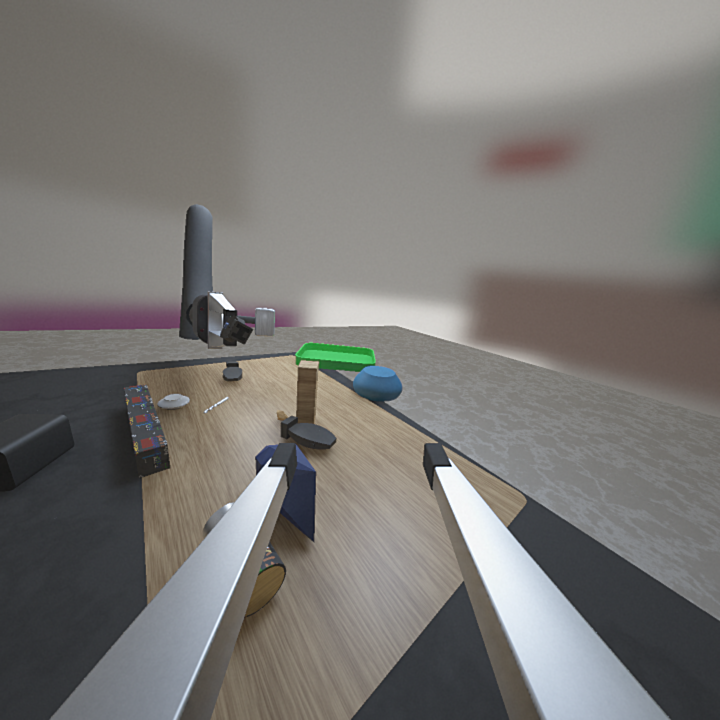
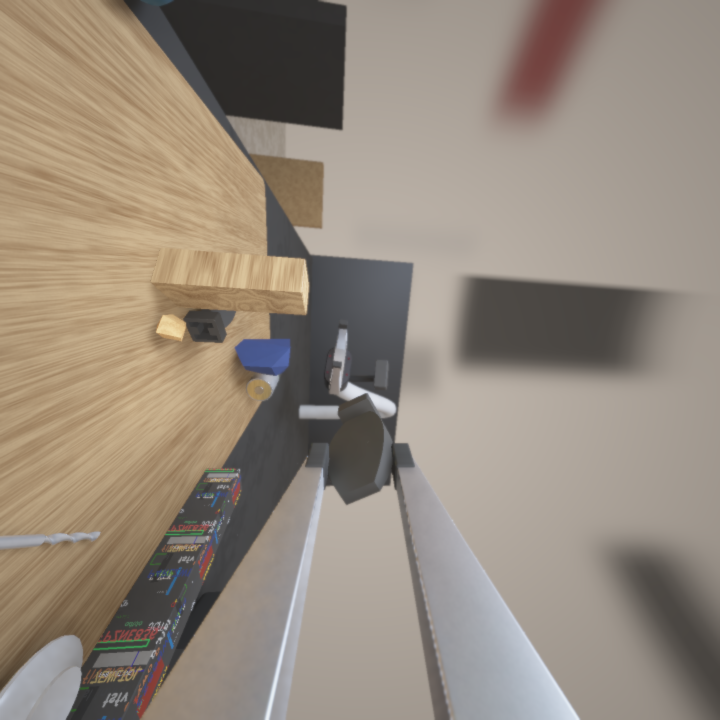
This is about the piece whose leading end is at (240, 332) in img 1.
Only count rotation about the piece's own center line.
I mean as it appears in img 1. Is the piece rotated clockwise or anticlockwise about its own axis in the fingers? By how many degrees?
clockwise, 27°

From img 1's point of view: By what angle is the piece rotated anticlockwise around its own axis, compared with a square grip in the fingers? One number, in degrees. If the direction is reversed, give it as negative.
-27

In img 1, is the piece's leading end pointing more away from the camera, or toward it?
toward

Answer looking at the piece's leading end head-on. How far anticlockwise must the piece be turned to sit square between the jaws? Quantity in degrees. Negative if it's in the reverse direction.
27

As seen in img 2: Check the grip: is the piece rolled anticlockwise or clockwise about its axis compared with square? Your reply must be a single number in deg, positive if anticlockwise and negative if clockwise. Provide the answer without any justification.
27
